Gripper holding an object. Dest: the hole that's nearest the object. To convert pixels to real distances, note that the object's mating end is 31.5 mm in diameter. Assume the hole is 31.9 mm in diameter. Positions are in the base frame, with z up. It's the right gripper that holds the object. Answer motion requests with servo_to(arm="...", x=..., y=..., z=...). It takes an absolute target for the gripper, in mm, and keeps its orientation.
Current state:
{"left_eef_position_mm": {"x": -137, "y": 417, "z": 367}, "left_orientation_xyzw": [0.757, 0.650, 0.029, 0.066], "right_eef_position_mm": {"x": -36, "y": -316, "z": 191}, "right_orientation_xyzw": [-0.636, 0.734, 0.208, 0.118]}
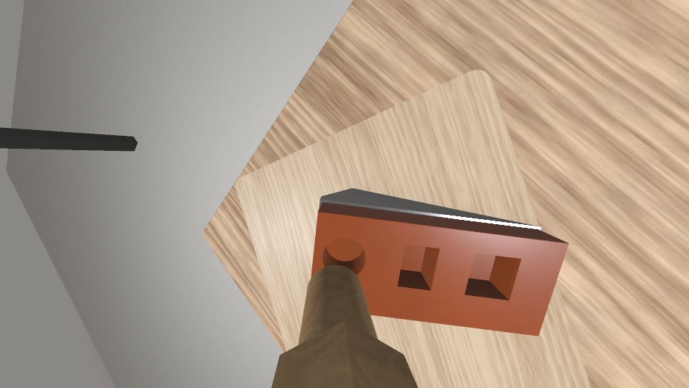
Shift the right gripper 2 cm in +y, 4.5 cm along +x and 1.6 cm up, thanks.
servo_to(arm="right", x=9, y=-296, z=207)
